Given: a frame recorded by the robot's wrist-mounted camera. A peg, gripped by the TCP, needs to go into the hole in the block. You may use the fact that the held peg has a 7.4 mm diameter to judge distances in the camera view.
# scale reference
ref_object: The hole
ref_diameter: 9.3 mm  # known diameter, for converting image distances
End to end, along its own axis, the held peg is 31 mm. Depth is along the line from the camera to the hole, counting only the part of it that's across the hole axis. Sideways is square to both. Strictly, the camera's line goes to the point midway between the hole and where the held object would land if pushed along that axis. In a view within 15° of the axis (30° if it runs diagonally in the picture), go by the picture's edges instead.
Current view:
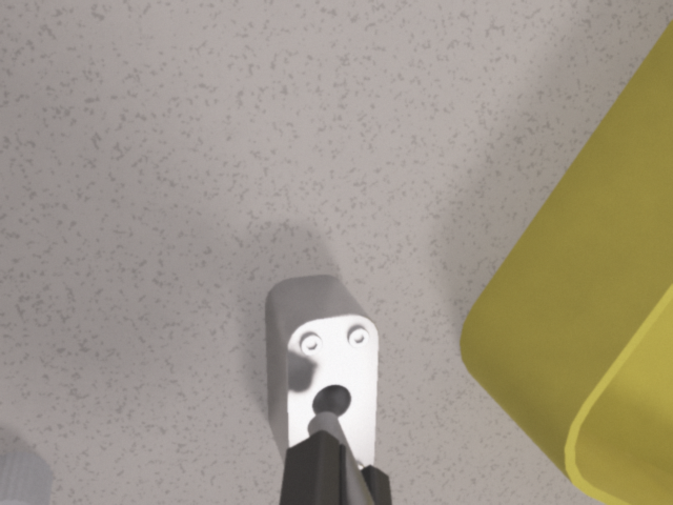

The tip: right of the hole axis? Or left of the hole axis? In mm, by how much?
4 mm left
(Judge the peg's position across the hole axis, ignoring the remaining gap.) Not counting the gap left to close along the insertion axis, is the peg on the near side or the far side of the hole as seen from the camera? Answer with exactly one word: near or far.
near
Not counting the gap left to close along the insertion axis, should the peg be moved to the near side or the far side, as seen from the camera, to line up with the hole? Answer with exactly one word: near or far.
far
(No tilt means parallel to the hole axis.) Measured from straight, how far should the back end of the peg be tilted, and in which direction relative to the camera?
2°, toward the camera
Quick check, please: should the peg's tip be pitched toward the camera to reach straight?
No
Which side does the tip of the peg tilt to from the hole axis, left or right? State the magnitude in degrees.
3° right
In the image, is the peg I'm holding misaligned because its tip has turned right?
Yes
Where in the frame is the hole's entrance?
[331, 402]
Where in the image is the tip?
[323, 426]
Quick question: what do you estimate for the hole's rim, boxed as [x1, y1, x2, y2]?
[312, 385, 350, 419]
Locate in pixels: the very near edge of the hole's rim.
[324, 387]
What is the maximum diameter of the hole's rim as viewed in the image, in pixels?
40
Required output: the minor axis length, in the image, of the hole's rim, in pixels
32
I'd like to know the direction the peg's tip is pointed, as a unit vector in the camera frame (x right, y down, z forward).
[-0.26, -0.39, 0.88]
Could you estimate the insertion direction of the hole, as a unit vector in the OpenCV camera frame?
[-0.30, -0.34, 0.89]
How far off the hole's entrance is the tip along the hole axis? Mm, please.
9 mm
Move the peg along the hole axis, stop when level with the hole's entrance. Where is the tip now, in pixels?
[311, 402]
